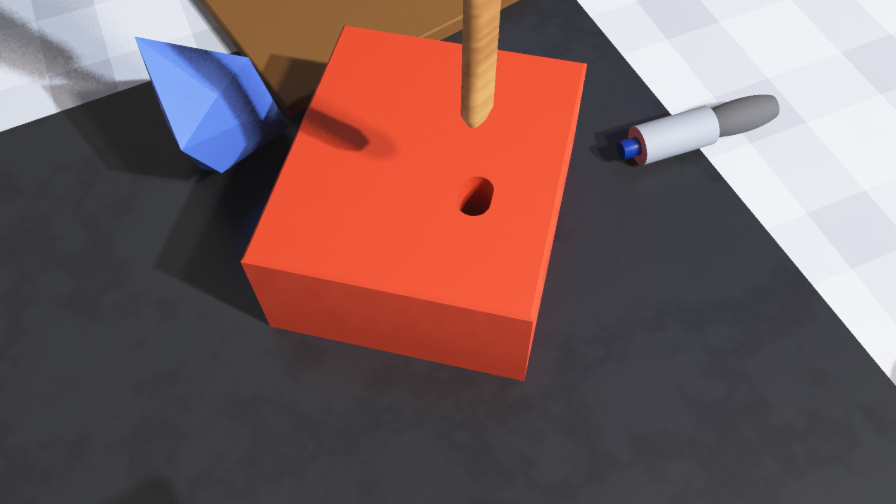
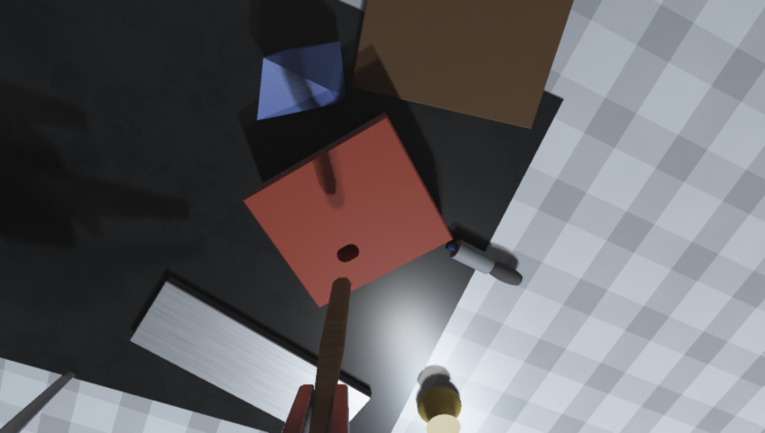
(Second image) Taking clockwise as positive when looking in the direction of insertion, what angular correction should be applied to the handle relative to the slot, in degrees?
-29°
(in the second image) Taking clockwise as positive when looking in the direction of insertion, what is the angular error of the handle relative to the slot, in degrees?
29°
